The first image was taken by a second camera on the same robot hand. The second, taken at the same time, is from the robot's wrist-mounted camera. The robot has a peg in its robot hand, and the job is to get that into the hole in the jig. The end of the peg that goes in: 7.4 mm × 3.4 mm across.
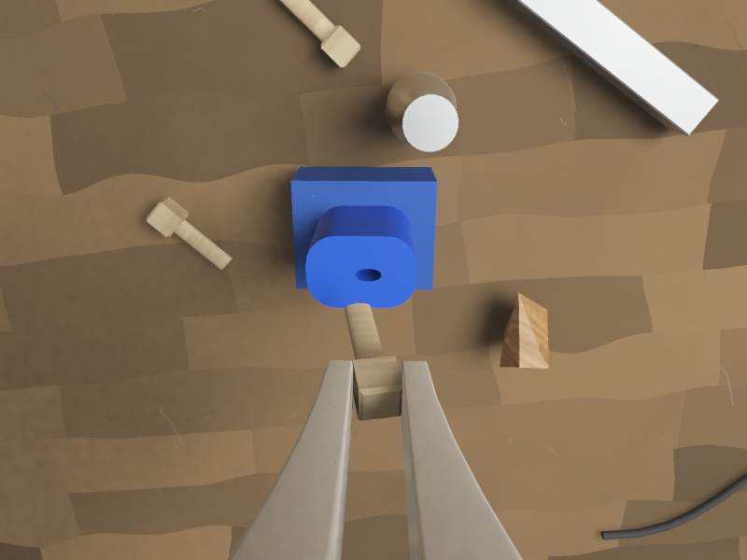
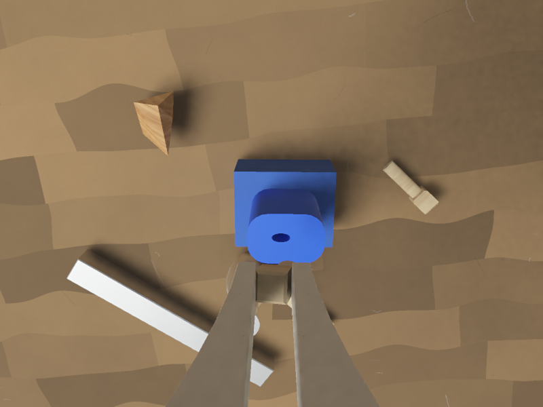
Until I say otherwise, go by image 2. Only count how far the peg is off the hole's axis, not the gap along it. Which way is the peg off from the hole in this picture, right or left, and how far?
Right, 2.6 mm

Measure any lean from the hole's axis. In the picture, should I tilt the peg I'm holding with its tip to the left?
Yes

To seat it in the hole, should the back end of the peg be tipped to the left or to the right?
right

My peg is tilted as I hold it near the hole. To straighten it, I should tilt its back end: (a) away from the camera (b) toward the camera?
a

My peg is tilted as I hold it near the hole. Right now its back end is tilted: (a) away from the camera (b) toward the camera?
b
